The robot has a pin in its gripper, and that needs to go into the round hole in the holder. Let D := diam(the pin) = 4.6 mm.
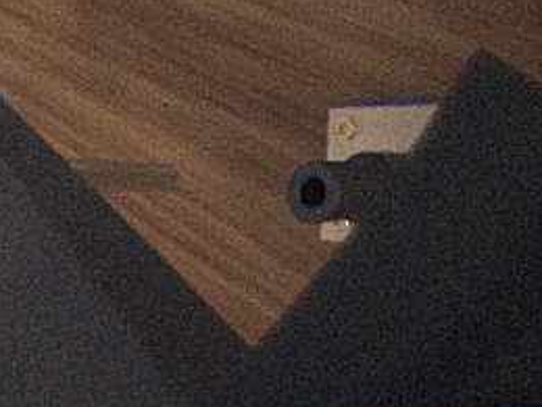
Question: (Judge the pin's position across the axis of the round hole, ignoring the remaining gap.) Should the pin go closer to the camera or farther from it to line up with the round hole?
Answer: Closer
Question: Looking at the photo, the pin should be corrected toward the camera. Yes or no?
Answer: Yes
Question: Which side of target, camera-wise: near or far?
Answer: Far.
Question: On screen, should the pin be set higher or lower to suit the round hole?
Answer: lower
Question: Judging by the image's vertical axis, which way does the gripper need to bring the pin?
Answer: Down
